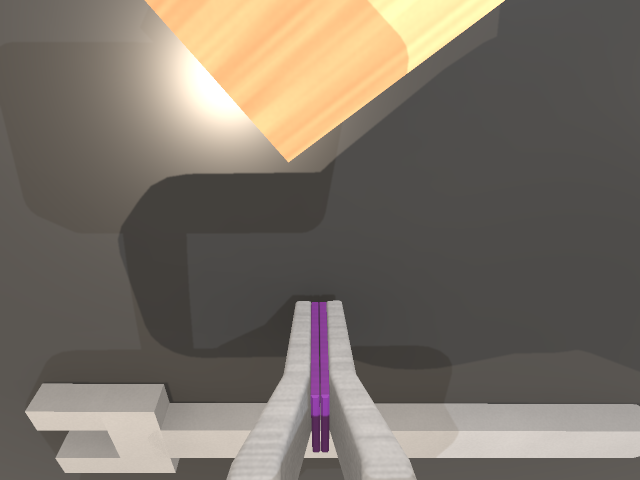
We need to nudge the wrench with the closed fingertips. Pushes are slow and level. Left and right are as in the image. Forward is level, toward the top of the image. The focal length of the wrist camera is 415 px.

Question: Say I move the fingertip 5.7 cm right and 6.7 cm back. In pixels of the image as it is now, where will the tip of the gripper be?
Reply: [468, 451]

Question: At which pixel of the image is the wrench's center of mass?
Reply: [325, 430]

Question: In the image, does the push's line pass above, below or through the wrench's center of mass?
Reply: Above it

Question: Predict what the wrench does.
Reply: It slides, and turns clockwise by about 15° (seen from above).
